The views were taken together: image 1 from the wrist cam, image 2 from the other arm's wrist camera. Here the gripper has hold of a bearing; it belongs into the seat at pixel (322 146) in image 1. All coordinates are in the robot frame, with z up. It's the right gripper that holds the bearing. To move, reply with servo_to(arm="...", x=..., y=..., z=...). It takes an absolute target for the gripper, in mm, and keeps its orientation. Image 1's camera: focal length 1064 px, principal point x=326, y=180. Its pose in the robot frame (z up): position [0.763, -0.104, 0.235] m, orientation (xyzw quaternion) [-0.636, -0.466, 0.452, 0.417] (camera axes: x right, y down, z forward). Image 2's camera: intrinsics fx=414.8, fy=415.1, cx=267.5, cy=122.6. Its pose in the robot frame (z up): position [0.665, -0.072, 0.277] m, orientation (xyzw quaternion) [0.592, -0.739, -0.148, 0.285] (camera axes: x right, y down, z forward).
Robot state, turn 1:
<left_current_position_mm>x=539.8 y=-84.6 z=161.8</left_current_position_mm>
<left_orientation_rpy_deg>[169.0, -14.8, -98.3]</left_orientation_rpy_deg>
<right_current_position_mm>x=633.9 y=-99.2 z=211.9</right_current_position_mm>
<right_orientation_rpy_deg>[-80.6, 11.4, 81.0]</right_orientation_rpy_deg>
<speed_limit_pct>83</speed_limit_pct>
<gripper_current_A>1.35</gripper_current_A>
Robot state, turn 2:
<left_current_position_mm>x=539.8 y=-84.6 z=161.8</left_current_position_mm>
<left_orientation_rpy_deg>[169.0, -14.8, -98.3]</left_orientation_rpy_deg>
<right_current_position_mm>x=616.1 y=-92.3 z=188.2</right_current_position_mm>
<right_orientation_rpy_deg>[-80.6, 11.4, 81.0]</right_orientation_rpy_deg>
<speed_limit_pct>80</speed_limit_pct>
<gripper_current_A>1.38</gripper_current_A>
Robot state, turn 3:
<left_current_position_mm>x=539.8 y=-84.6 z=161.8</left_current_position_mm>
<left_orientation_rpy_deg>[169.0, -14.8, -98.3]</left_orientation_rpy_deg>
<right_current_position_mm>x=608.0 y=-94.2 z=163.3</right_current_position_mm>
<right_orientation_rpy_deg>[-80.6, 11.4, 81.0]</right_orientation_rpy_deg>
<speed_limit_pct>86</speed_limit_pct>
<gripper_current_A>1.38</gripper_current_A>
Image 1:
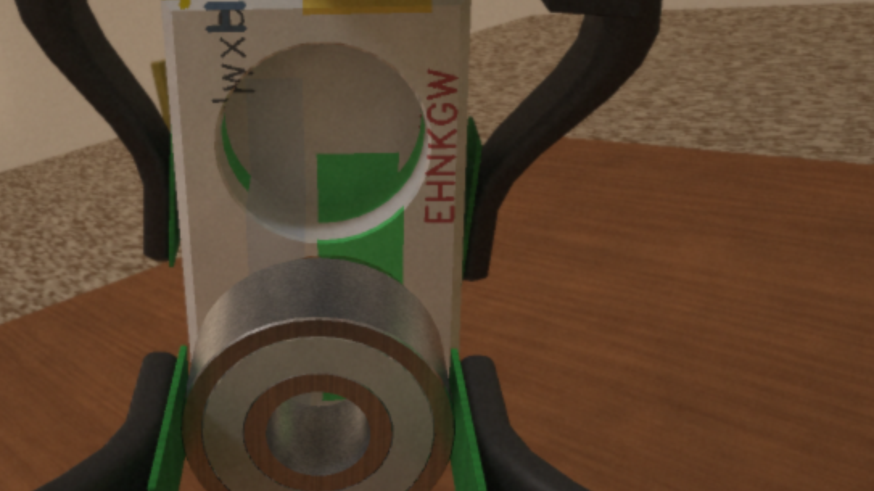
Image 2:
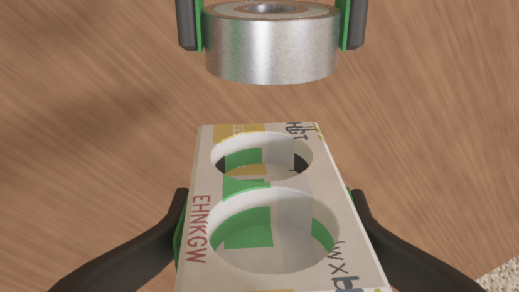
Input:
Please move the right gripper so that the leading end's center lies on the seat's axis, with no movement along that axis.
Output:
servo_to(arm="right", x=611.9, y=-90.5, z=182.7)
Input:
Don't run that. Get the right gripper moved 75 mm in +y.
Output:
servo_to(arm="right", x=608.0, y=-19.2, z=163.3)
